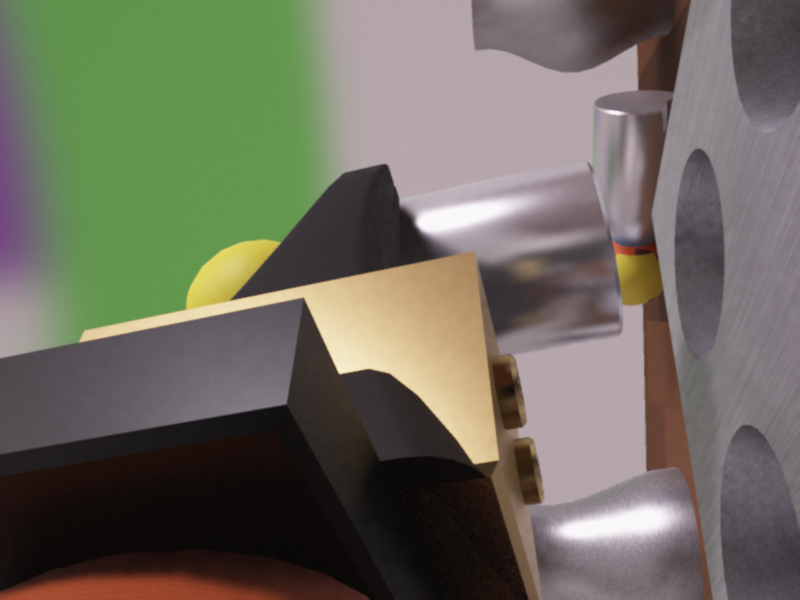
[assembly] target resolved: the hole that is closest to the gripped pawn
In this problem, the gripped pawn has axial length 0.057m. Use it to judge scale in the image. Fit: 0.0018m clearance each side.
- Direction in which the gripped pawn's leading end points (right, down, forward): [0.97, -0.19, -0.17]
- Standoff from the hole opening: 11.5 mm
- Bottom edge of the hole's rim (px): [696, 361]
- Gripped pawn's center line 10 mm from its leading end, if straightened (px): [524, 250]
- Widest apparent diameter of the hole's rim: 213 px
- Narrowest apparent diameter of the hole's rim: 50 px
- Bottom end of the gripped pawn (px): [603, 247]
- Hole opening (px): [695, 256]
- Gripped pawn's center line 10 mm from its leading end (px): [525, 263]
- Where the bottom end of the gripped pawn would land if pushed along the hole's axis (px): [697, 244]
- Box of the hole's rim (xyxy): [674, 149, 724, 361]
